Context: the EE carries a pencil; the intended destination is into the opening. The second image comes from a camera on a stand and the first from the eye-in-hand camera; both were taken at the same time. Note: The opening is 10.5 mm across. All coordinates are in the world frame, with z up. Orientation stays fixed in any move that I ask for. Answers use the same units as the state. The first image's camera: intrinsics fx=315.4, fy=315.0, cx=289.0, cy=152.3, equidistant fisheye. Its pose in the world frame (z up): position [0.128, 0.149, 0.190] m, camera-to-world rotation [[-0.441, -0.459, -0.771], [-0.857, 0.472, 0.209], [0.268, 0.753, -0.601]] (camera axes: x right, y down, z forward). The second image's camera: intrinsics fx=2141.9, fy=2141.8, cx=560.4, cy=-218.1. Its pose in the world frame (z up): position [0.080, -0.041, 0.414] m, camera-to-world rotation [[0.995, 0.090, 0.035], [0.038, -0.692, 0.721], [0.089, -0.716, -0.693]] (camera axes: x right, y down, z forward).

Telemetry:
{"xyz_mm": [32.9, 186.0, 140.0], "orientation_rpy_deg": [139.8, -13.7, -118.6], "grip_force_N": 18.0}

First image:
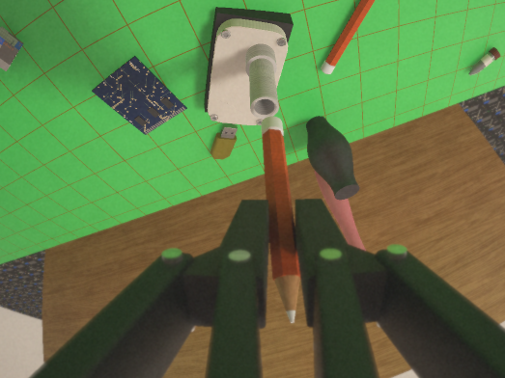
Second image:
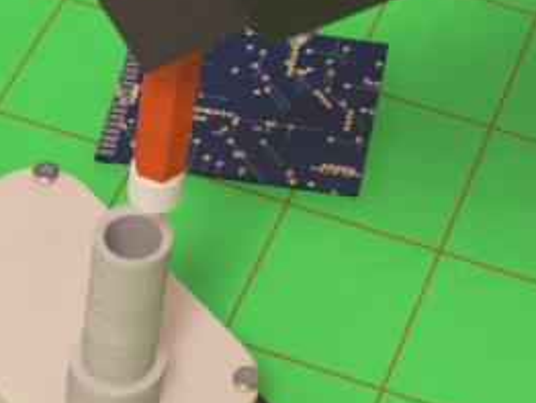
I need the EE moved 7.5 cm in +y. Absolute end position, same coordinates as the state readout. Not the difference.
[32.9, 261.0, 140.0]

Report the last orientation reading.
[139.8, -13.7, -118.6]
